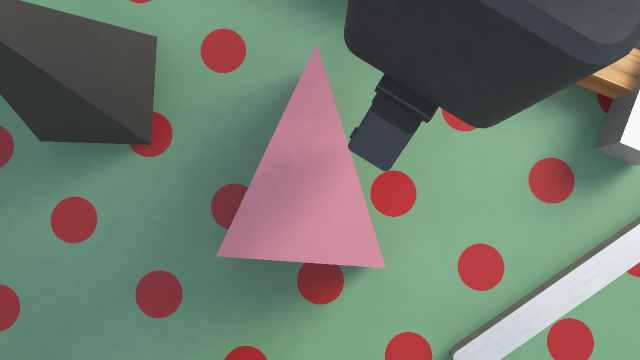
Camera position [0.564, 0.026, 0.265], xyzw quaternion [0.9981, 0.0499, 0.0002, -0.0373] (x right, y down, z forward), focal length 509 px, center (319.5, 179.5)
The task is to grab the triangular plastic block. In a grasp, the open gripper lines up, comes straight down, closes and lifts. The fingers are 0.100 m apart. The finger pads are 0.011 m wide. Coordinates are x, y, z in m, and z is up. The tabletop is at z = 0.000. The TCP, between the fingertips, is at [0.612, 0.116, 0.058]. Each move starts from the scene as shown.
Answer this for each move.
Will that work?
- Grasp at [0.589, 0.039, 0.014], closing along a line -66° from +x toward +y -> No.
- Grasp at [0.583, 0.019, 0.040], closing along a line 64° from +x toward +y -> No.
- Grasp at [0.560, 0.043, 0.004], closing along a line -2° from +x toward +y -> Yes.
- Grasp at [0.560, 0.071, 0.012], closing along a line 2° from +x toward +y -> Yes.
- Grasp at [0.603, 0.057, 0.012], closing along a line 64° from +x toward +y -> No.
